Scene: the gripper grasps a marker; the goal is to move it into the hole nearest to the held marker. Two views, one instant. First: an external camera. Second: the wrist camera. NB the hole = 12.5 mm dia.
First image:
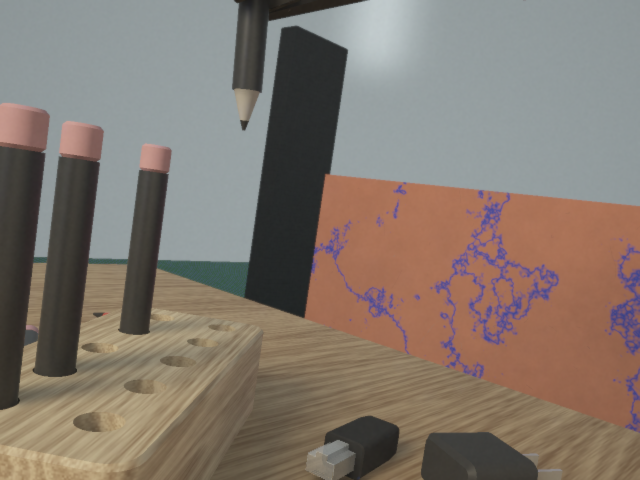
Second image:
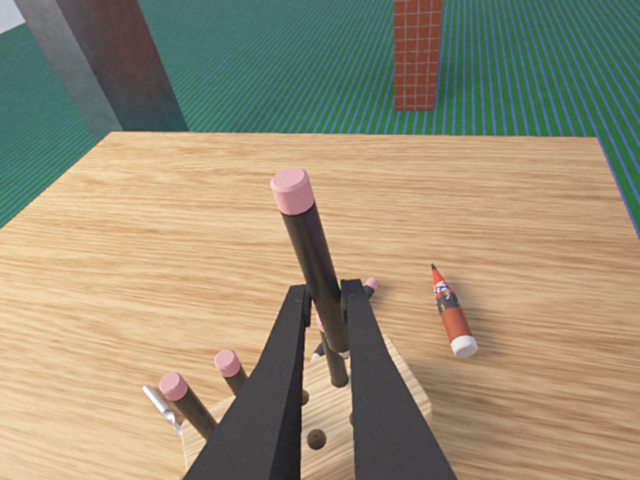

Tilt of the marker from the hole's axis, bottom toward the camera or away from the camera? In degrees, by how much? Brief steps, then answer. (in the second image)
Bottom at (346, 358)
50 mm back along its center line: (325, 292)
If it were straight, that would be at (335, 291)
The difference has a component of 1.4 px away from the camera
At about 2.07 px/mm, that's 1.4 / 2.07 = 0.7 mm
Its top leans asin(0.7 / 50) = 1° that way, so its bottom points toward the camera
=> Toward, 1°

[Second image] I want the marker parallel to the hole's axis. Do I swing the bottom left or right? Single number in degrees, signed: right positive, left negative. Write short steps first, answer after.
Bottom at (346, 358)
50 mm back along its center line: (325, 292)
If it were straight, that would be at (335, 291)
The difference has a component of 10.1 px left
At about 2.63 px/mm, that's 10.1 / 2.63 = 3.8 mm
Its top leans asin(3.8 / 50) = 4° that way, so its bottom points right
=> -4

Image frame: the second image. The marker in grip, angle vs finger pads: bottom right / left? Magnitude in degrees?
Right, 5°

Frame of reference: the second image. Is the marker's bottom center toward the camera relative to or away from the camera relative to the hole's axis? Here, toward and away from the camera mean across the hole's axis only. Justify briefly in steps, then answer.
The second image: bottom at (346, 358), hole at (358, 418)
The first image: bottom at (243, 130), hole at (202, 342)
Let g be the gap along the axis, d the offset away from the second image's camera, and s the offset to the right in the second image
s ≈ -1.2 mm
In the second image it looks 25.9 mm out along the axis: 0.37 g + 0.93 d + 0.01 s = 25.9
In the first image it looks 80.9 mm out along the axis: 0.97 g + 0.14 d + 0.22 s = 80.9
Solving: g = 84.5 mm, d = -5.8 mm
=> Toward
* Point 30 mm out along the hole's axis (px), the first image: (212, 268)
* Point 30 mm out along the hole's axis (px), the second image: (355, 397)
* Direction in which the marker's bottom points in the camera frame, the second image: [0.21, 0.70, 0.68]
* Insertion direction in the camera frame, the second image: [0.13, 0.71, 0.69]
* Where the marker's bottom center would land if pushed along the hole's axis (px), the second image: (358, 429)
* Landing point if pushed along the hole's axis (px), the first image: (214, 346)

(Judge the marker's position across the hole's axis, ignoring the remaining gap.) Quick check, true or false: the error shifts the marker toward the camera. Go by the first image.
True

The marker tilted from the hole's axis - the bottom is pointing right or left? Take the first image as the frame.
Right

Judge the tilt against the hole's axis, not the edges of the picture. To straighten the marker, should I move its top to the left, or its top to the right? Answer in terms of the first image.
Top to the right
